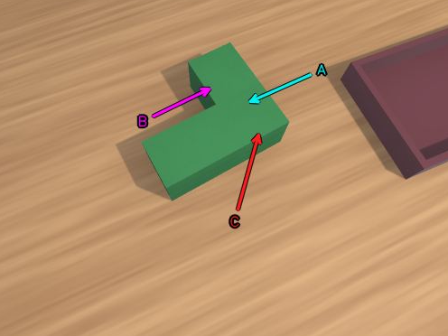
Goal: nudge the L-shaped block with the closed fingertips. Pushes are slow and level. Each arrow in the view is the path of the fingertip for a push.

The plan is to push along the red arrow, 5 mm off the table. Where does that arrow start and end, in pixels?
From (237, 209) to (258, 135)

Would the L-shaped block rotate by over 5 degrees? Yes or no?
Yes
